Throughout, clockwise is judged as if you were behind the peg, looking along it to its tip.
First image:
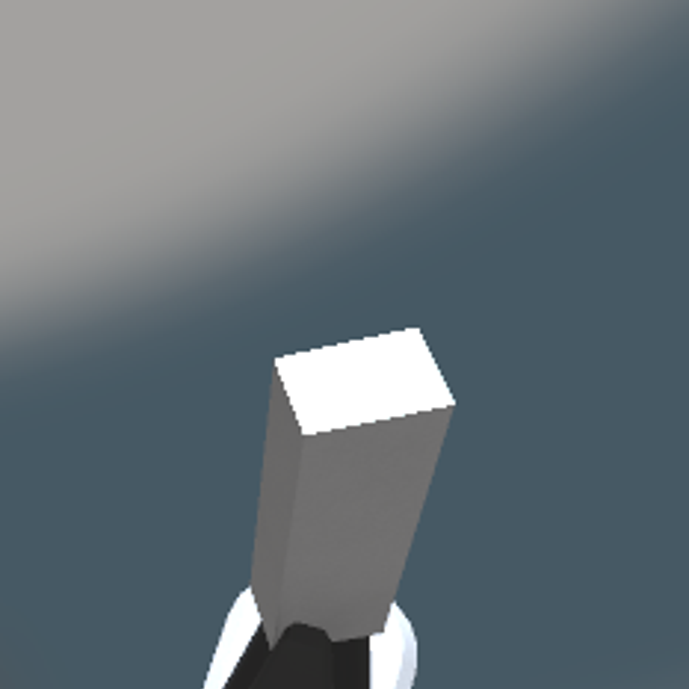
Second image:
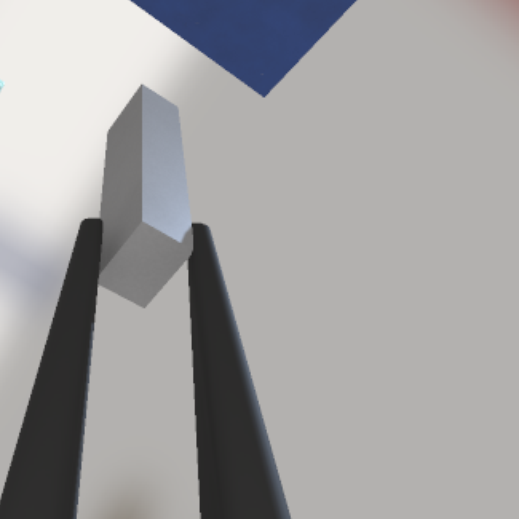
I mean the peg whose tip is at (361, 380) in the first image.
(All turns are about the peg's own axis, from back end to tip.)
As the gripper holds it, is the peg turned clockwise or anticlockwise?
Clockwise
